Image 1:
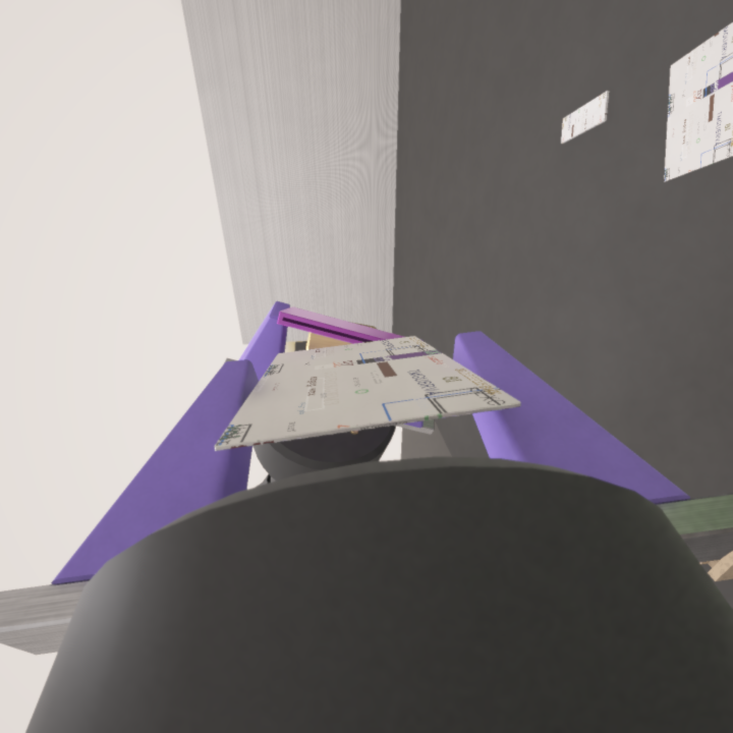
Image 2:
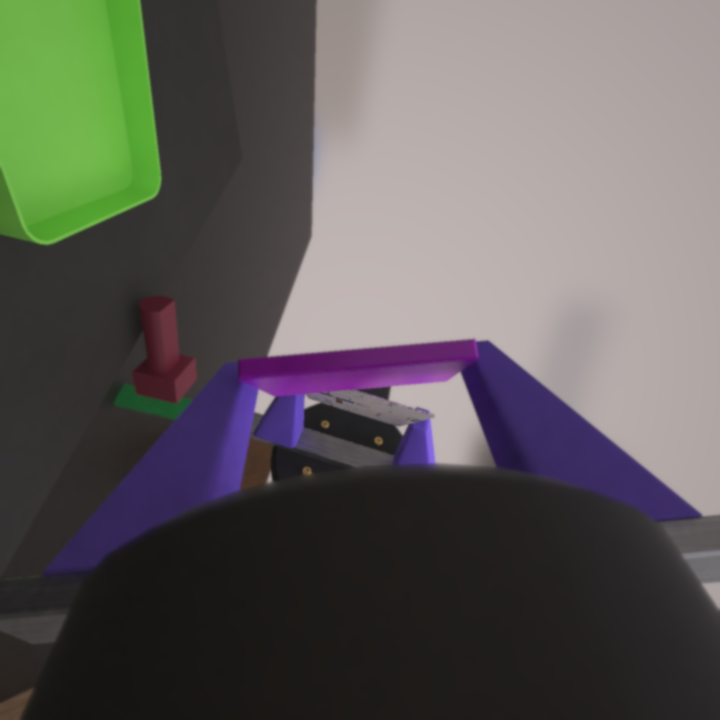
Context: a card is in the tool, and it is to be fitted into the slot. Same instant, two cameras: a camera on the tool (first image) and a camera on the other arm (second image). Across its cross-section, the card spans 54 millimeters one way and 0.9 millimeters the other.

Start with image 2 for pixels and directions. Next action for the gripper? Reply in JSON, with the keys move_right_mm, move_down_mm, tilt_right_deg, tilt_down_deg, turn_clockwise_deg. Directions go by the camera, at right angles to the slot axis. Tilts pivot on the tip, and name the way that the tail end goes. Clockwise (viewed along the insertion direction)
{"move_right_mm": -0.3, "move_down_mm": -3.3, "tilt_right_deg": 3, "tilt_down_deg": 0, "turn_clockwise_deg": 22}

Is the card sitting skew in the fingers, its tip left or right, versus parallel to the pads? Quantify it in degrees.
3 degrees right

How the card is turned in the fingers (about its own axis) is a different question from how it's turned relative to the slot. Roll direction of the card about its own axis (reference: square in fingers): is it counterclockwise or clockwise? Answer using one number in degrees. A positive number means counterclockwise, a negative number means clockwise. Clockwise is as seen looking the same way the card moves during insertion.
0
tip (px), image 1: [347, 345]
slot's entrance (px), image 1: [349, 336]
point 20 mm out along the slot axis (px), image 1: [349, 343]
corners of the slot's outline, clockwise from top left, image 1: [285, 317], [412, 351], [411, 354], [284, 321]
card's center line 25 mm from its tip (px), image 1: [351, 358]
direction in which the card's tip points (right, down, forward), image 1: [-0.10, -0.22, 0.97]
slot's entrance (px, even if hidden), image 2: [359, 381]
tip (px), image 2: [360, 392]
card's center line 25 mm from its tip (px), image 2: [358, 400]
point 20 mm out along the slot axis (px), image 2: [360, 389]
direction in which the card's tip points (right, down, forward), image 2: [0.04, -0.21, -0.98]
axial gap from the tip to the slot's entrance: 3.7 mm
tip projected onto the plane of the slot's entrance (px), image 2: [360, 391]
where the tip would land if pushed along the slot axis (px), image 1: [347, 344]
